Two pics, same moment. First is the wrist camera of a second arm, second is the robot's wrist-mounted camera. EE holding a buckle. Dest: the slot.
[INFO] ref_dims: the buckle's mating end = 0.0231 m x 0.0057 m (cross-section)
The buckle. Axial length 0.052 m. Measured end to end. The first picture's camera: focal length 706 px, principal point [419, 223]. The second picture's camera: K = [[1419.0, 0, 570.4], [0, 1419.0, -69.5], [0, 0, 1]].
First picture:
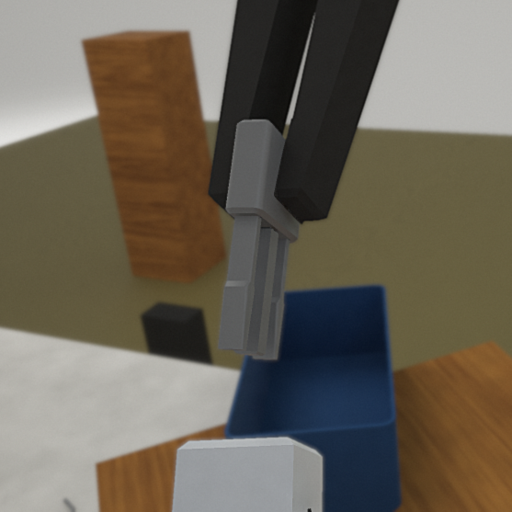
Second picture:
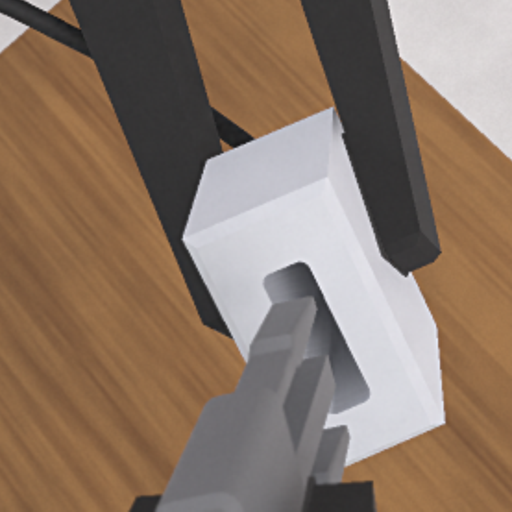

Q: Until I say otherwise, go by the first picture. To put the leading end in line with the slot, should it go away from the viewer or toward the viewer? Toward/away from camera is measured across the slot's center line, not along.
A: away

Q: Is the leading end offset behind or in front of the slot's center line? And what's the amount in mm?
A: 4 mm in front

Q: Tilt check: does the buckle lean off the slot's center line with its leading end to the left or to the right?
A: left

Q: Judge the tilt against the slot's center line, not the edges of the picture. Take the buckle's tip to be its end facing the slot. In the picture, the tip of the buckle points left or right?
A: left

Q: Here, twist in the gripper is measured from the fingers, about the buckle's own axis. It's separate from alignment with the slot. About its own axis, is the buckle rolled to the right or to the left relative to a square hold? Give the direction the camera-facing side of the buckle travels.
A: right

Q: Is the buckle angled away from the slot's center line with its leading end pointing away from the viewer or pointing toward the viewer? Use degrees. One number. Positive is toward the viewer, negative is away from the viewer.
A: -5.6

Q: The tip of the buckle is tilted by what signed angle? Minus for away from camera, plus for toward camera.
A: -5.6°

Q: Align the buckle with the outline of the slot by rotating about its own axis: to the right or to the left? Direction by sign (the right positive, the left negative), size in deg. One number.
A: 9.8
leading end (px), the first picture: [249, 354]
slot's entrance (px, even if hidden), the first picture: [259, 446]
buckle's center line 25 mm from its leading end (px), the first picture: [261, 246]
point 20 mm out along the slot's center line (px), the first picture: [263, 355]
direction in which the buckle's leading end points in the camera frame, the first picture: [-0.05, 0.96, -0.29]
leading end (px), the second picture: [311, 372]
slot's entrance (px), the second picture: [317, 339]
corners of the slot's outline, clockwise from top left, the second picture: [259, 278], [305, 258], [373, 398], [329, 417]
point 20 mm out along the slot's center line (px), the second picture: [311, 413]
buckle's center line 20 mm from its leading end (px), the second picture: [284, 454]
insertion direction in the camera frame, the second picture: [-0.13, -0.21, 0.97]
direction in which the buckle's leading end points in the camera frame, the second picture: [-0.02, -0.17, 0.99]
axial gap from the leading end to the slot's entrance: 19 mm
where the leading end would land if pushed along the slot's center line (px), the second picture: [316, 304]
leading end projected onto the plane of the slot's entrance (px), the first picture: [244, 444]

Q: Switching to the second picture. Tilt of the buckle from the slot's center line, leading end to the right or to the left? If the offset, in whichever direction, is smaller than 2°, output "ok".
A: right

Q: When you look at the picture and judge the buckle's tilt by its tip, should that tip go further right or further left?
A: The tip should go further left.
